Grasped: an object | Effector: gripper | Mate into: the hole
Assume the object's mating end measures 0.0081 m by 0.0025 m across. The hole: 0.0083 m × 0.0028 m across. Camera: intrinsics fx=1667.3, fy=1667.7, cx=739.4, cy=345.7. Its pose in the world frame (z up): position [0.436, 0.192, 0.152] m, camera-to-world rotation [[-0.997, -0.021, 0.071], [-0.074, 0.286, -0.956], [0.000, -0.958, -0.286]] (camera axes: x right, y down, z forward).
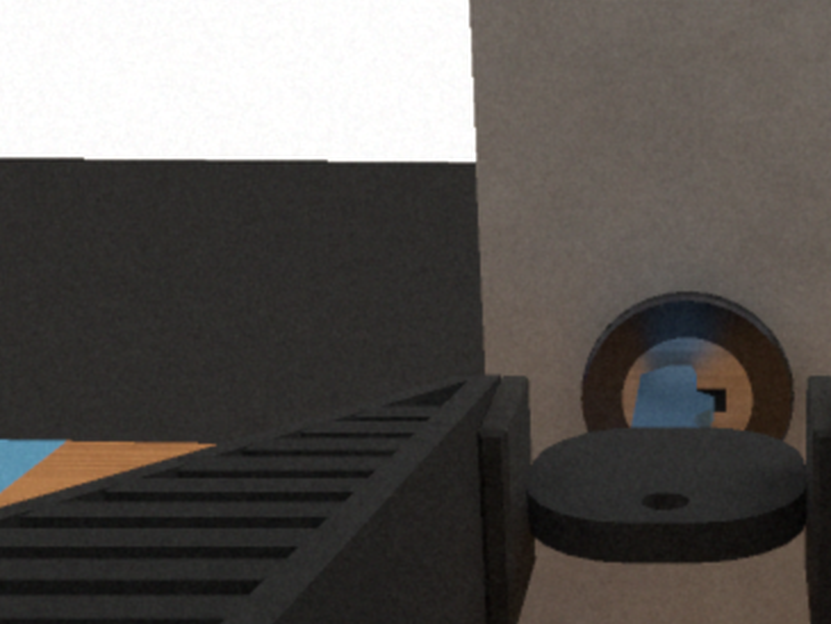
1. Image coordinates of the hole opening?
(687, 400)
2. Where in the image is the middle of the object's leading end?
(680, 377)
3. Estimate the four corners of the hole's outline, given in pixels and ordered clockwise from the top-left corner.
(648, 387), (726, 387), (726, 412), (649, 412)
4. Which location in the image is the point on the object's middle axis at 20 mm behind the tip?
(673, 438)
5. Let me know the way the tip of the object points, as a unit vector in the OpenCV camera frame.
[0.00, -0.28, 0.96]
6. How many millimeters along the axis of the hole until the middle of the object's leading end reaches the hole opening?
1.6 mm
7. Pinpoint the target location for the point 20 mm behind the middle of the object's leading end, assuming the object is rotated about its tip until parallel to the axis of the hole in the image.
(673, 441)
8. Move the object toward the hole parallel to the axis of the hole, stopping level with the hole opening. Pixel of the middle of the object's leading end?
(680, 372)
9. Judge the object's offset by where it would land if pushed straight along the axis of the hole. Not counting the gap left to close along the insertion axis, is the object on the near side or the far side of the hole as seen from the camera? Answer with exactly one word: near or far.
near
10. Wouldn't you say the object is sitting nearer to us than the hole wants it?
Yes
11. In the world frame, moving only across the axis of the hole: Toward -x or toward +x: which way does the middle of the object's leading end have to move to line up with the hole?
-x
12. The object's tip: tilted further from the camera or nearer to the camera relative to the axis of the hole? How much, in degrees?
1° further
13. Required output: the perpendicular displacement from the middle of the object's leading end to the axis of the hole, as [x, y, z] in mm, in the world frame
[-0.7, -0.1, -3.1]
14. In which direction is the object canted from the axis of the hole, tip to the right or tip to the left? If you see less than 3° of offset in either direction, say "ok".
ok
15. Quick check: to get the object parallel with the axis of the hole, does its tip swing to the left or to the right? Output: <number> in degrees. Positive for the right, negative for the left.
0
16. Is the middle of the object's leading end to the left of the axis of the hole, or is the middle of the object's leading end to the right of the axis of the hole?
Left
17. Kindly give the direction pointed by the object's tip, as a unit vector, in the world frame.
[0.08, -1.00, -0.01]
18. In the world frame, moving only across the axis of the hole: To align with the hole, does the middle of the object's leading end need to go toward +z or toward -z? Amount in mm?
3.1 mm -z
